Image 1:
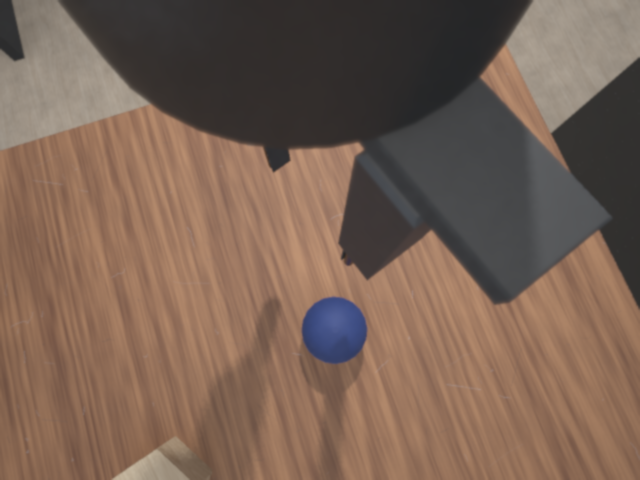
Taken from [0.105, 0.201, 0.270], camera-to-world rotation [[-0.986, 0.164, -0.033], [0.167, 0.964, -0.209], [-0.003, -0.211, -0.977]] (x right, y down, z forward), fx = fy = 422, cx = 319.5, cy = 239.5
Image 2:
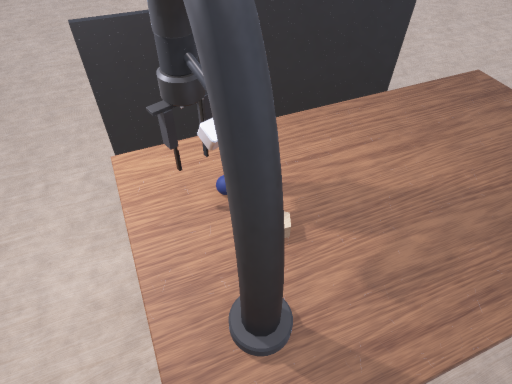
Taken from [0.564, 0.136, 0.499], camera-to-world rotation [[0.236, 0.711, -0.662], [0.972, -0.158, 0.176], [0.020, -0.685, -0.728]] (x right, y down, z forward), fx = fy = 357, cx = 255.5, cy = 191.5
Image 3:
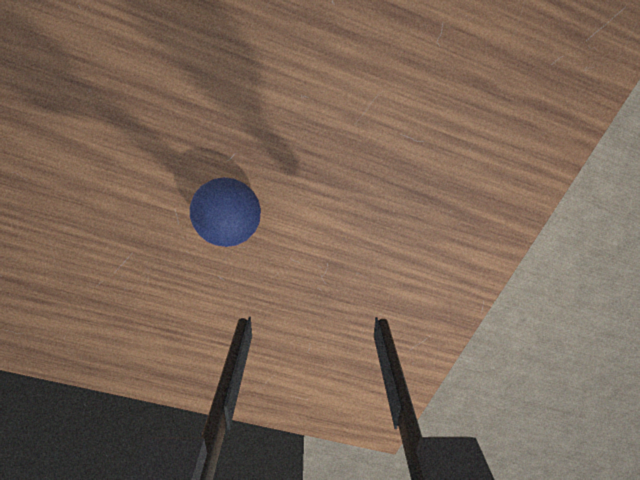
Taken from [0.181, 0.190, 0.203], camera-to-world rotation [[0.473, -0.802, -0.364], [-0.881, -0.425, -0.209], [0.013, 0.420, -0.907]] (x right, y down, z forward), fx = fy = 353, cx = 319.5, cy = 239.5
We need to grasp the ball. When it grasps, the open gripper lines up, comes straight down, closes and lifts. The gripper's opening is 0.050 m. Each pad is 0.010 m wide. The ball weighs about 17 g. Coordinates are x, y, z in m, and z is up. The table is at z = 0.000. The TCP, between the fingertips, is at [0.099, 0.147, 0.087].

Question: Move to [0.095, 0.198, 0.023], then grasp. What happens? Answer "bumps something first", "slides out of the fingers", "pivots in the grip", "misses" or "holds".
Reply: holds

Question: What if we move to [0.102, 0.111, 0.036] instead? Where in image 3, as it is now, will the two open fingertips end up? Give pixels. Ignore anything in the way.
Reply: [328, 286] and [417, 287]

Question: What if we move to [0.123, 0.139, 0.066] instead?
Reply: [297, 262] and [409, 263]
